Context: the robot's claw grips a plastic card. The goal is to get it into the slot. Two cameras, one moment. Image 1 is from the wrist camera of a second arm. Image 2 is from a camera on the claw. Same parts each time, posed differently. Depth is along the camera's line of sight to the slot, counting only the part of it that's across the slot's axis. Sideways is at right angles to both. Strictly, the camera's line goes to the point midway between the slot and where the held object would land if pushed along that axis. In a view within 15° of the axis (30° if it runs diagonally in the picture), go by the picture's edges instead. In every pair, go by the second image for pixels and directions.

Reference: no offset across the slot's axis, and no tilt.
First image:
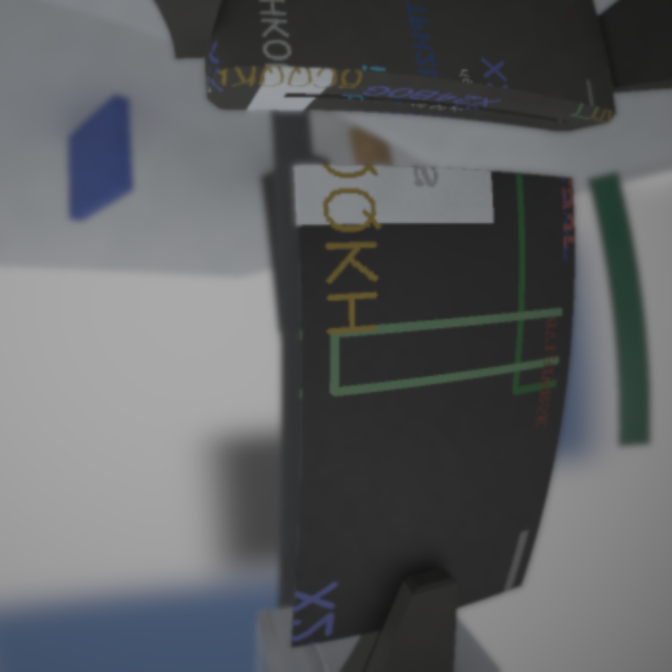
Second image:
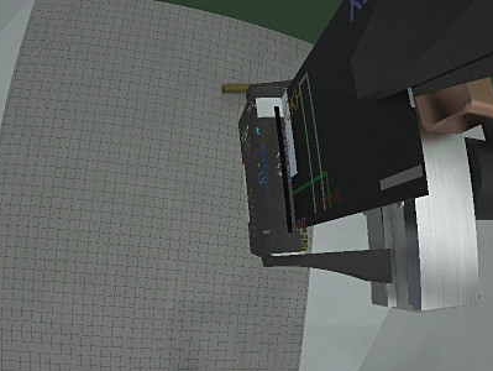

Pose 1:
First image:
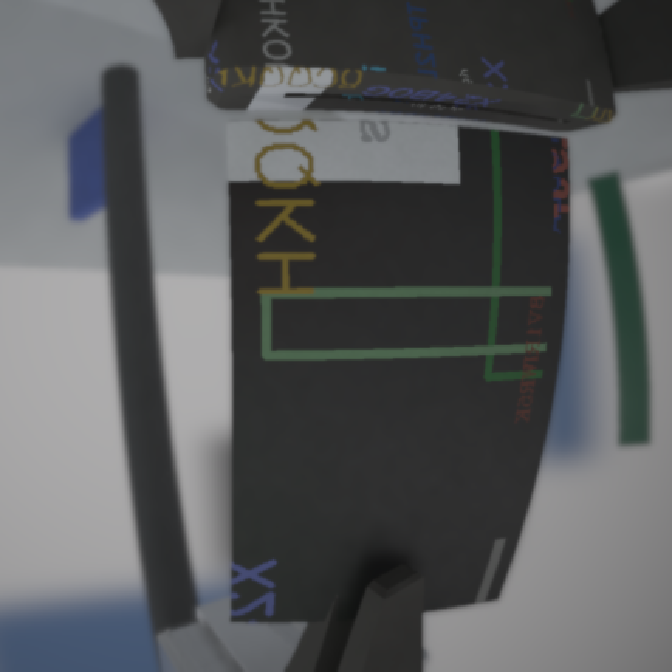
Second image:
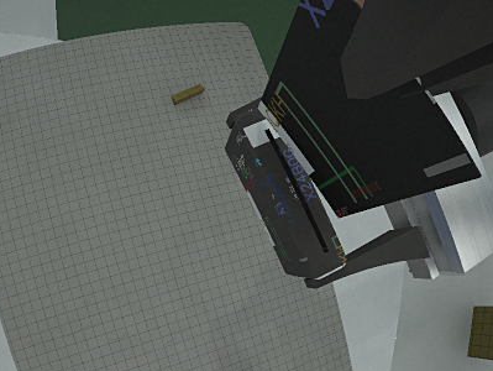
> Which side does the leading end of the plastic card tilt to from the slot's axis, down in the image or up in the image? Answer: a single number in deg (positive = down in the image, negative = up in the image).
0

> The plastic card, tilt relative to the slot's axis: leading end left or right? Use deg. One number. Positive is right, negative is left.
2

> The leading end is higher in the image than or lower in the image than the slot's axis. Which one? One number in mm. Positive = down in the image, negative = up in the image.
-11
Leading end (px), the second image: x=299, y=161
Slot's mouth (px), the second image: x=297, y=189
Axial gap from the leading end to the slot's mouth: 5 mm

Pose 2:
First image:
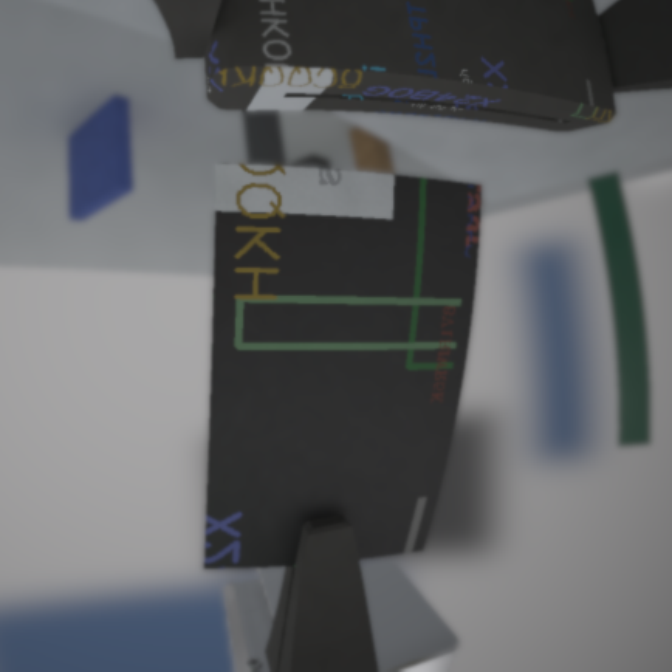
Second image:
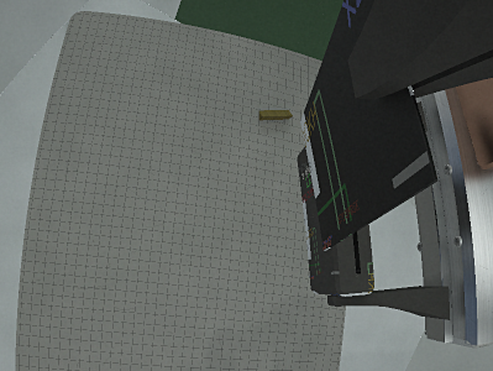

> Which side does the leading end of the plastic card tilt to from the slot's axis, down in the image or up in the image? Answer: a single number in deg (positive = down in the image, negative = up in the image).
4

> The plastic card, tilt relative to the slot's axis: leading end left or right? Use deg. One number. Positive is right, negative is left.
4

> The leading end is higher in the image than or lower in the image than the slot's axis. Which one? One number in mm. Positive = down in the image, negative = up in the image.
-8
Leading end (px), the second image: x=313, y=183
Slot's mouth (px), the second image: x=351, y=208
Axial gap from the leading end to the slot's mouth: 9 mm

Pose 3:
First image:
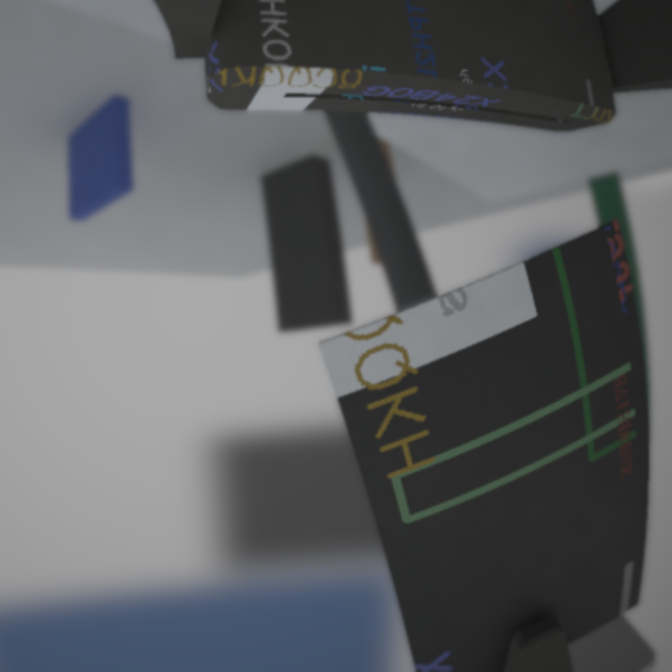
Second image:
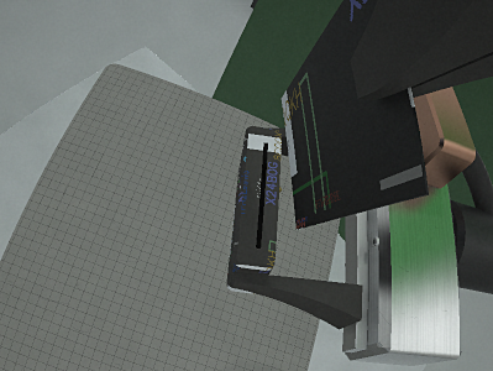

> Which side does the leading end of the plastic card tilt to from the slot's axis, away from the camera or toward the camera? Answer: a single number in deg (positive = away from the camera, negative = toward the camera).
17

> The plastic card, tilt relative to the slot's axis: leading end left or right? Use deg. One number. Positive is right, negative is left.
-8
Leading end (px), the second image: x=290, y=161
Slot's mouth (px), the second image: x=262, y=191
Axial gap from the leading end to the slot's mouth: 27 mm
